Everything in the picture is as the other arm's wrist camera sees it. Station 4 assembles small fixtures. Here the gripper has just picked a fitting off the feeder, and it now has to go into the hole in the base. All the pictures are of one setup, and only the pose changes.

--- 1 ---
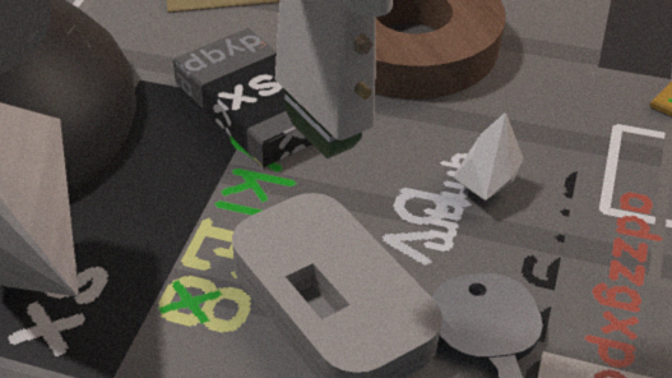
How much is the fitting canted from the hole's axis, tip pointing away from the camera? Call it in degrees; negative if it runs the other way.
0

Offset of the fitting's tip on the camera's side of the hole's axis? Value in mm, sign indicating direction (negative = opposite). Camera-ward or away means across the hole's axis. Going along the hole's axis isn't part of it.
0.0

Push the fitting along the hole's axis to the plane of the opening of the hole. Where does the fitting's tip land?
(317, 290)

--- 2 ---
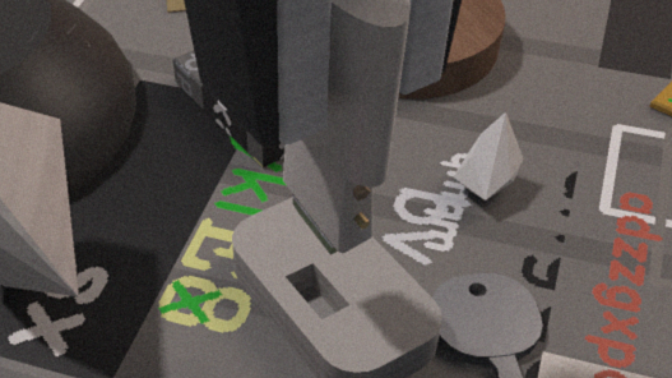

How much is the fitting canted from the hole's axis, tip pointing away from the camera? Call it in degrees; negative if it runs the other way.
12

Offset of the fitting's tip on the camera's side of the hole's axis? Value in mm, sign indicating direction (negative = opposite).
1.5

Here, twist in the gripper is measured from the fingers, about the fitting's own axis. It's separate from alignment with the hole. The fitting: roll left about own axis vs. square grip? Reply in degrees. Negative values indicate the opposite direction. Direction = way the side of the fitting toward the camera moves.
-1

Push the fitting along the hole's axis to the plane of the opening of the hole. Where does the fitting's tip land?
(323, 296)

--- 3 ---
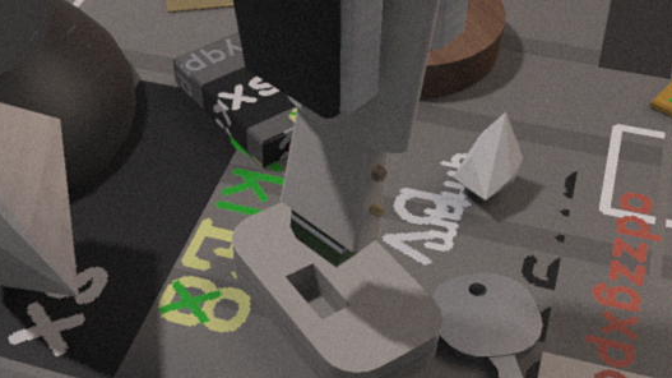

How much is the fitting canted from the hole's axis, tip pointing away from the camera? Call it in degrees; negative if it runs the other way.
-5

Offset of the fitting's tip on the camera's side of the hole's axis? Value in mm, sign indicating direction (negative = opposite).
1.9

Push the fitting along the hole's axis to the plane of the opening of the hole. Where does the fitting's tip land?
(323, 297)

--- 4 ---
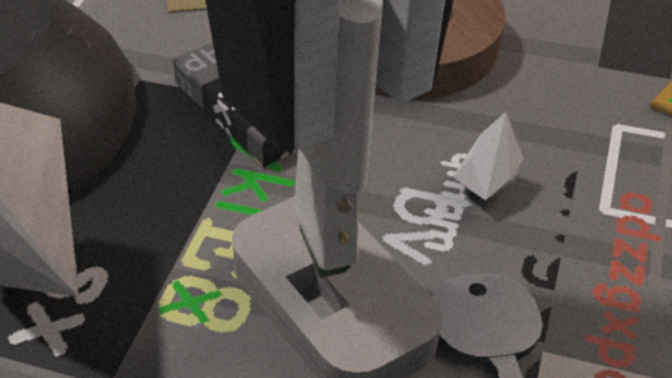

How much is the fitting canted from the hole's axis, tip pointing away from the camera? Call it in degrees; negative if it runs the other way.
0

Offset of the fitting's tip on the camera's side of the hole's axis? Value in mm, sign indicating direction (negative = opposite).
-5.1

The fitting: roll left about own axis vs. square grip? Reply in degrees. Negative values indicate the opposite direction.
17

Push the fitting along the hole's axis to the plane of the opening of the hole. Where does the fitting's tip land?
(323, 273)

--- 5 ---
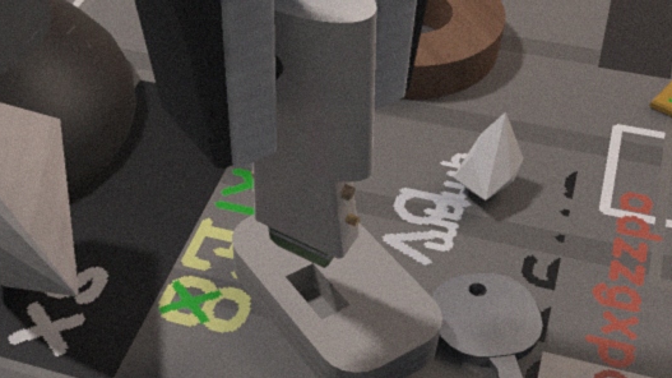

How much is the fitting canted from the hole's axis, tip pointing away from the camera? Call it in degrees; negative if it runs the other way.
9

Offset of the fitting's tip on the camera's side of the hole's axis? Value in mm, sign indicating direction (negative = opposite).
-1.0

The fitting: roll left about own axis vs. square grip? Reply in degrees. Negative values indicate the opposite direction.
-26

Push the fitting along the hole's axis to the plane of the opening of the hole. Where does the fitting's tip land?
(307, 286)
